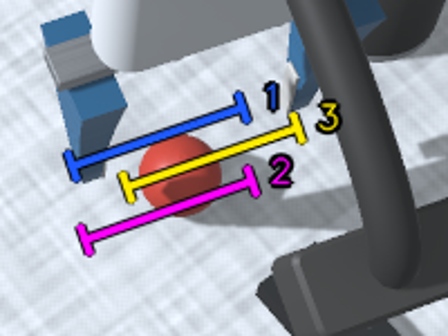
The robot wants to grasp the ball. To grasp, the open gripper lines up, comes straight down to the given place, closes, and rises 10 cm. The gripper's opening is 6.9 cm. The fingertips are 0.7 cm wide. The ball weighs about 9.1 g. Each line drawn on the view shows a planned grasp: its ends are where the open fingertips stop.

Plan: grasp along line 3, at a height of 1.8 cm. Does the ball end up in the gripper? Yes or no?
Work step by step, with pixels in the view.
Open fingertips: [127, 187] and [297, 127]
Way in: clear.
The fingers overlap it by 1.3 cm from their tips.
Width at the pads: 2.9 cm
Once gripped, the pads press on it about 10° from head-on.
Weight: about 9.1 g
Center of mass: [180, 175], 0.1 cm horizontally from the middle of where it's gripped
The pads can hold that.
Answer: Yes
